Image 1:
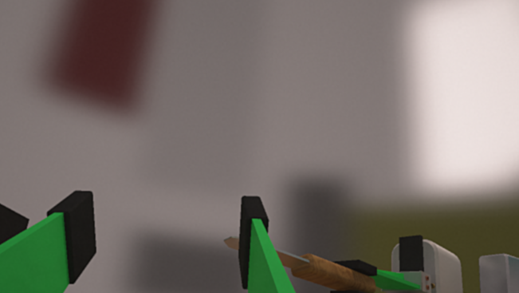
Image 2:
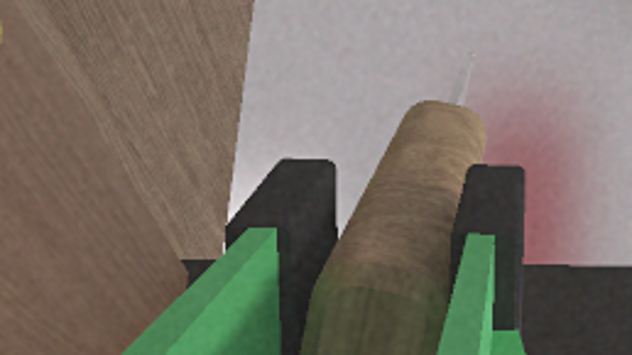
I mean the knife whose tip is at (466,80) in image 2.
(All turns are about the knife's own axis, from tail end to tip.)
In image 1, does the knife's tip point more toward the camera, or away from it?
toward

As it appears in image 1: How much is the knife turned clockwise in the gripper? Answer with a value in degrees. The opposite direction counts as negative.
-11.3

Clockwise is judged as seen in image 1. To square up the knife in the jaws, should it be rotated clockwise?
yes

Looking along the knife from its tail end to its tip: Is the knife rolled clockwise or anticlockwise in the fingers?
clockwise
